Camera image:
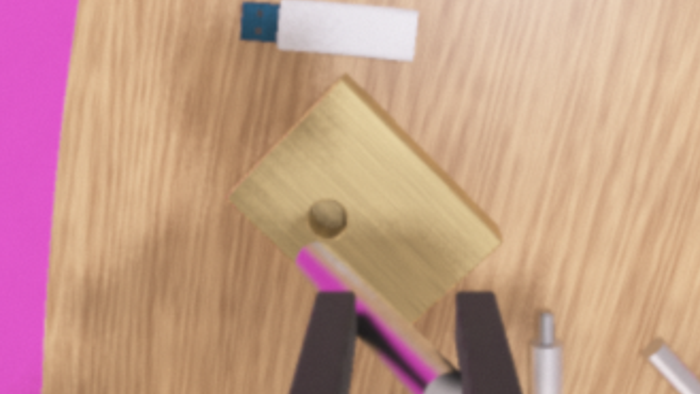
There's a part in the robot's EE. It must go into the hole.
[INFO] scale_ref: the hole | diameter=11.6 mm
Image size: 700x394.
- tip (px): (314, 260)
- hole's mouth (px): (327, 220)
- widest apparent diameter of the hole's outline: 39 px
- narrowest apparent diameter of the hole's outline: 37 px
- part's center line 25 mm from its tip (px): (359, 306)
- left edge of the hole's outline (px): (307, 220)
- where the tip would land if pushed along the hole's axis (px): (337, 200)
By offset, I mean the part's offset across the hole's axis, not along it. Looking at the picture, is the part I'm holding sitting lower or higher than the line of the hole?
higher
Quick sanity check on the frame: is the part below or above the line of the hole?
Above
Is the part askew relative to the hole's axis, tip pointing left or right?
left
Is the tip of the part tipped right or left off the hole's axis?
left
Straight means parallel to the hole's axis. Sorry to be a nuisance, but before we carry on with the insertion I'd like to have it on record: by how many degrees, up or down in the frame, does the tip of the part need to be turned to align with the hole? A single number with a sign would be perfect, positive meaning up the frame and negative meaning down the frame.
-7°
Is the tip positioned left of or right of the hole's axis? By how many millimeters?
3.1 mm right
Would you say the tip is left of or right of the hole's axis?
right
